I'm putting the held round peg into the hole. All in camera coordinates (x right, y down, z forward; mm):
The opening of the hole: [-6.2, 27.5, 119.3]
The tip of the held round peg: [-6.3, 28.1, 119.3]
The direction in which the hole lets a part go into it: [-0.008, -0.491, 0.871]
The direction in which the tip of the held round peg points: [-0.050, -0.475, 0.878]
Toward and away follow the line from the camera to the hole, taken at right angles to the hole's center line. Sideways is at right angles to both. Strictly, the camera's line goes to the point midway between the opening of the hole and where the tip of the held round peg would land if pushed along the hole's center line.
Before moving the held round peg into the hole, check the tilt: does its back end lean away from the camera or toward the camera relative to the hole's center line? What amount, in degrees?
toward, 1°

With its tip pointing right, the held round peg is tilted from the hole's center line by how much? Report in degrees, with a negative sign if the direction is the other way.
-2

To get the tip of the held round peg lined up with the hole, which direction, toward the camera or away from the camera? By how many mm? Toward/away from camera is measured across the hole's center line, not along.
toward, 1 mm
